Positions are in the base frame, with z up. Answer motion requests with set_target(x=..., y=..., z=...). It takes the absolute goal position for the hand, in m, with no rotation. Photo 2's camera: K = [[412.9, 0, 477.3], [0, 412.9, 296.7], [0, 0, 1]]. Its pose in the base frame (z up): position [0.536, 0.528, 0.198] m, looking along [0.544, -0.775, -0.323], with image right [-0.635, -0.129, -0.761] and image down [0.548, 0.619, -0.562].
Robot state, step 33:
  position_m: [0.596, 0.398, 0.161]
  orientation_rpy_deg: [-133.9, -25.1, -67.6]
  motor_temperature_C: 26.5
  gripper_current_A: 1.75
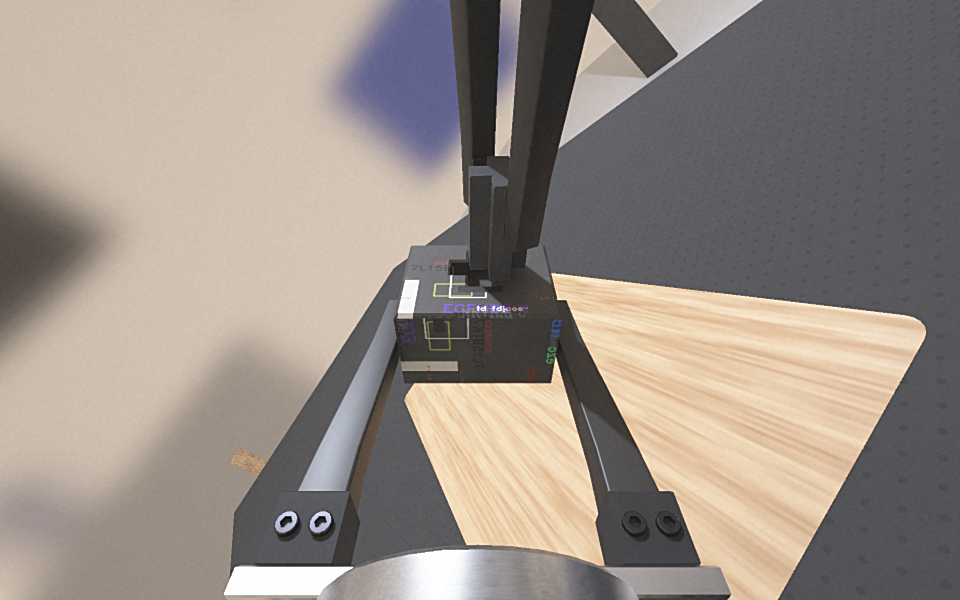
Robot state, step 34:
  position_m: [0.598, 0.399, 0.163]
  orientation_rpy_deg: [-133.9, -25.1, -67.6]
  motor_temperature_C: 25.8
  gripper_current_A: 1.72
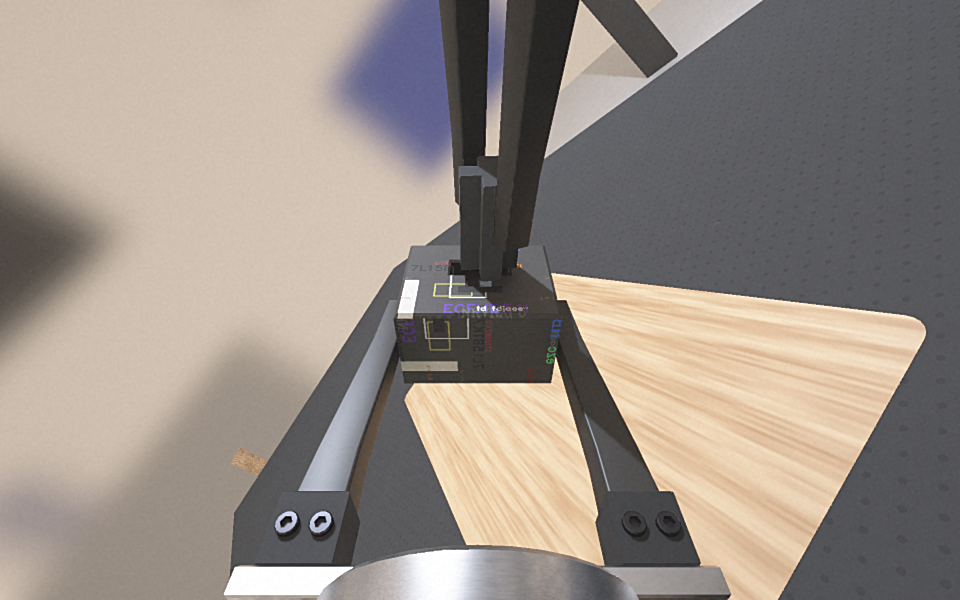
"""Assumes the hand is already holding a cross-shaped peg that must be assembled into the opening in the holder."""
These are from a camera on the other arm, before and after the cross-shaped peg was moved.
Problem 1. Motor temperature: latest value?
25.8 C

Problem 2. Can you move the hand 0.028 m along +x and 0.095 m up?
set_target(x=0.626, y=0.399, z=0.258)
